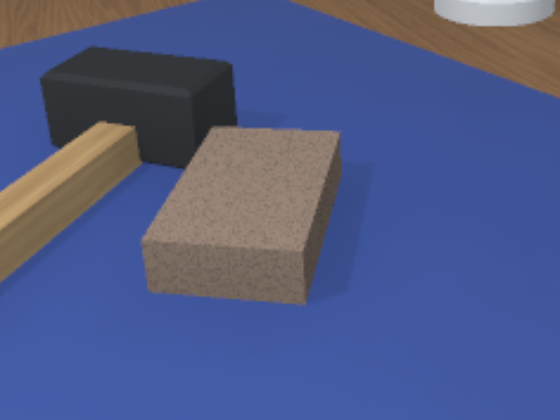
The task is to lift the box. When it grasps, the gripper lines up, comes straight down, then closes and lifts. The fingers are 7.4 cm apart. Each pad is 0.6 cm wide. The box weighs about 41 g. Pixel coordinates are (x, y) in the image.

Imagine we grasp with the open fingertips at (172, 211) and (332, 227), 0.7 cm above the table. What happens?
It's held firmly, and lifts cleanly.
